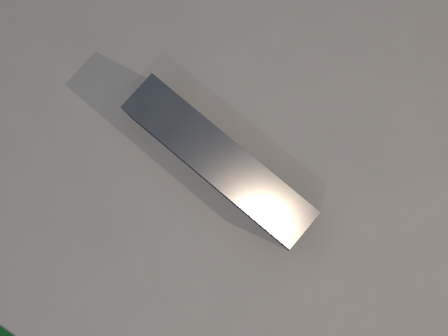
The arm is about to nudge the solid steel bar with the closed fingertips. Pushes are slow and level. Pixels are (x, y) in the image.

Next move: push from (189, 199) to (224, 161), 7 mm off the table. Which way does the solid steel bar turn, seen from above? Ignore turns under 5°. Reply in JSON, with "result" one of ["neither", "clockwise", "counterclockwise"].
{"result": "neither"}
